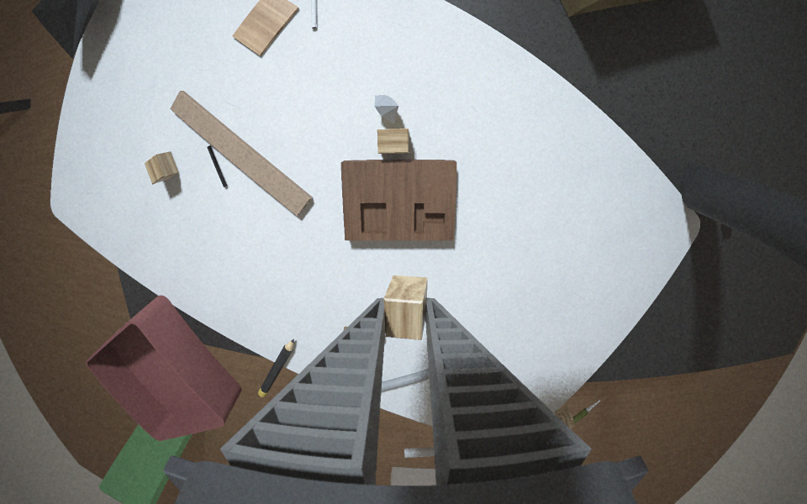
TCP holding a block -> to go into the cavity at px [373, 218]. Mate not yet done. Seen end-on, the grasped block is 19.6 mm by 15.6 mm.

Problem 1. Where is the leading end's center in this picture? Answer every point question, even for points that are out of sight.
[410, 294]
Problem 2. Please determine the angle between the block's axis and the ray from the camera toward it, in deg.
31.6°
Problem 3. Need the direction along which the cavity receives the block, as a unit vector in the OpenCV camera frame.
[0.00, -0.38, 0.93]
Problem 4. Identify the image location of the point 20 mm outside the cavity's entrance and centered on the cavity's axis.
[370, 226]
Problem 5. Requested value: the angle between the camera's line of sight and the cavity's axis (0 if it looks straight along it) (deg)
16.7°
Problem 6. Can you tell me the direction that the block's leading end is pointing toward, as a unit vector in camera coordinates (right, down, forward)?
[0.15, -0.40, 0.90]
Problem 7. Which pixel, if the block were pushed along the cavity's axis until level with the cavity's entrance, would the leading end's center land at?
[408, 234]
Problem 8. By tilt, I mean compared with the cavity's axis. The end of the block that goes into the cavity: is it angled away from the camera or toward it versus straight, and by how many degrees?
Toward the camera, 3.0°
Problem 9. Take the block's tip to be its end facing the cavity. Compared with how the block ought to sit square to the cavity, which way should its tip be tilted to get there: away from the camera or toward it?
Away from the camera
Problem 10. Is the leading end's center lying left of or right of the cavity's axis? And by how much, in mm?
right, 25.9 mm
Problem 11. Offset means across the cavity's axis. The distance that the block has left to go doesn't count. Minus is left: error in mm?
25.9 mm
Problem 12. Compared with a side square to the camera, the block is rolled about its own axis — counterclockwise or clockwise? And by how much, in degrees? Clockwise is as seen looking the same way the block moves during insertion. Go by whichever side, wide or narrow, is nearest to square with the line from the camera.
counterclockwise, 12.9°
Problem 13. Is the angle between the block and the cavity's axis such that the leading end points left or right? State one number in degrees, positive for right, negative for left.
8.3
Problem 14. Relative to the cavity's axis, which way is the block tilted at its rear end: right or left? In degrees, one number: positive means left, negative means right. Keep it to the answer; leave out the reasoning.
8.3
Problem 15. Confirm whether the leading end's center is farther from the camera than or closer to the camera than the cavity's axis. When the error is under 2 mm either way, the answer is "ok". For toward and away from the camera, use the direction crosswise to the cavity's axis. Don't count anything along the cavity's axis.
farther
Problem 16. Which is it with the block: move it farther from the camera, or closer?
Move it closer to the camera, 8.3 mm.
